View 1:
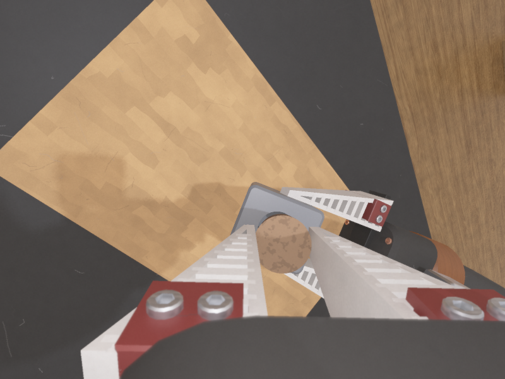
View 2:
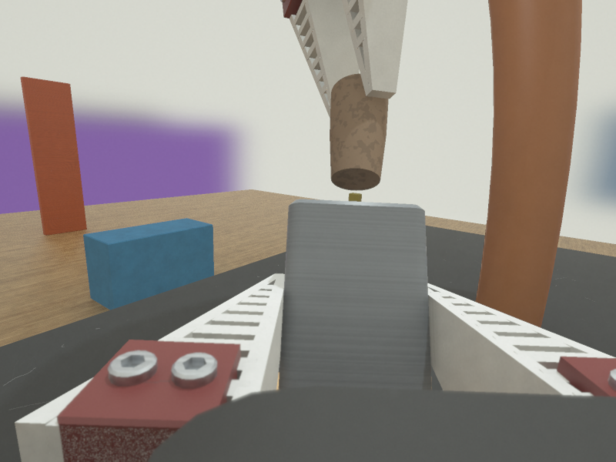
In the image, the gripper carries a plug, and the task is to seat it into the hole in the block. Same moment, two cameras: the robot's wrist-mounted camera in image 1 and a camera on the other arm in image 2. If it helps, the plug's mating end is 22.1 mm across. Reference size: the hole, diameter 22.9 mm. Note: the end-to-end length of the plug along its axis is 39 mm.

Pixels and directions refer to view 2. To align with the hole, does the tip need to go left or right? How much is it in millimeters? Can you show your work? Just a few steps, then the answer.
Tip at [355, 180], hole at [348, 221]
Gap along the axis ≈ 16.3 mm
Pushed straight in, it lands at [355, 222]
Its miss has a component of 6.6 px right
Scale that way ≈ 2.77 px/mm
Offset = 6.6 / 2.77 = 2.4 mm
Answer: left, 2.4 mm

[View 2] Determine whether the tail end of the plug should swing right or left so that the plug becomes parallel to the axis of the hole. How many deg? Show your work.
Tip at [355, 180]
30 mm back along its center line: [358, 112]
If it were straight, that would be at [356, 108]
The difference has a component of 2.8 px right
At about 2.54 px/mm, that's 2.8 / 2.54 = 1.1 mm
Its tail end leans asin(1.1 / 30) = 2° that way, so its tip points left
Answer: left, 2 degrees

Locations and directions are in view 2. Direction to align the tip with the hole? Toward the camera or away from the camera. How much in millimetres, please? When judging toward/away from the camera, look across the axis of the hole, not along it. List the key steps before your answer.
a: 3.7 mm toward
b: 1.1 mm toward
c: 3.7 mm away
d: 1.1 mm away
View 2: tip at [355, 180], hole at [348, 221]
View 1: tip at [279, 231], hole at [276, 230]
Let g be the gap along the axis, d the offset away from view 2's camera, and s the offset to the right in view 2
s ≈ 2.4 mm
In view 2 it looks 15.4 mm out along the axis: 0.96 g - 0.27 d = 15.4
In view 1 it looks 1.1 mm out along the axis: 0.21 g - 0.74 d - 0.63 s = 1.1
Solving: g = 16.4 mm, d = 1.1 mm
Answer: b

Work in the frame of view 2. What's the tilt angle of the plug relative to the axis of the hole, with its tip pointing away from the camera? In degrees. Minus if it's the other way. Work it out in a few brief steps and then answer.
Tip at [355, 180]
30 mm back along its center line: [358, 112]
If it were straight, that would be at [356, 108]
The difference has a component of 3.5 px away from the camera
At about 1.45 px/mm, that's 3.5 / 1.45 = 2.4 mm
Its tail end leans asin(2.4 / 30) = 5° that way, so its tip points toward the camera
Answer: -5
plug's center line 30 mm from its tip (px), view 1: [281, 241]
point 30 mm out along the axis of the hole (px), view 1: [281, 242]
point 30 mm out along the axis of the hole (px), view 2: [349, 145]
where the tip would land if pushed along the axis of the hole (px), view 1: [277, 226]

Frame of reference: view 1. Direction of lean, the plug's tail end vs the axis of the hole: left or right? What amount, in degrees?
left, 3 degrees
